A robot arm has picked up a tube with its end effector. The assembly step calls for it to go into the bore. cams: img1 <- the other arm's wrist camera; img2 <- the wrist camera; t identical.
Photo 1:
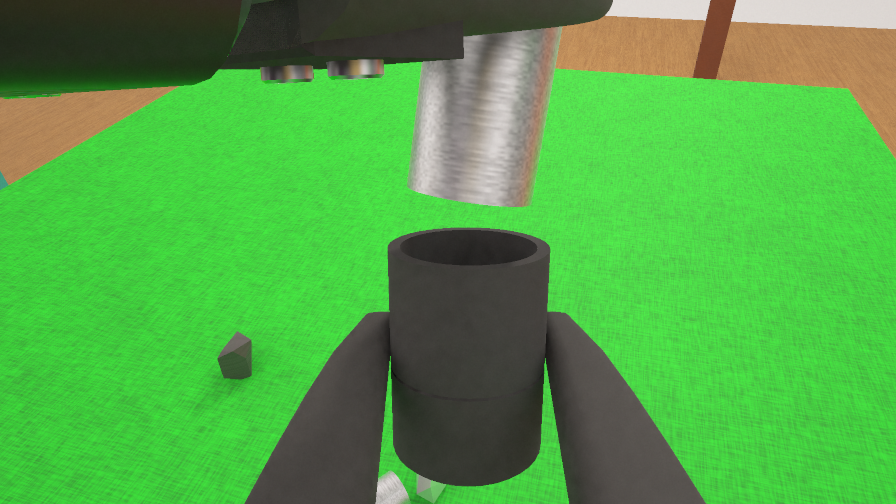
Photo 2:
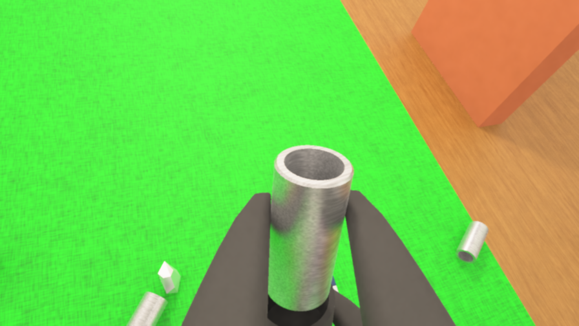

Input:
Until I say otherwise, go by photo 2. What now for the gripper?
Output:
Swing the tube's back end 4.9 deg to the left and 6.6 deg toward the viewer, pivoting on its tip. Move the tube 1.5 mm to the left and 2.1 mm away from the viewer. Then slide it straight in.
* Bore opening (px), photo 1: [468, 245]
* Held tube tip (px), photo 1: [469, 194]
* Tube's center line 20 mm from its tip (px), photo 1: [482, 101]
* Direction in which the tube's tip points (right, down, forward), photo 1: [-0.14, 0.96, 0.23]
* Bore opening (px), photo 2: [294, 295]
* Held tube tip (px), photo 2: [297, 283]
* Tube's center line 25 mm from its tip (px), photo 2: [303, 239]
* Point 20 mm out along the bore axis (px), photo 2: [294, 268]
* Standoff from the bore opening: 12.5 mm
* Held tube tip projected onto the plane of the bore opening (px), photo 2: [297, 299]
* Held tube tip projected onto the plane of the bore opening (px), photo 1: [468, 248]
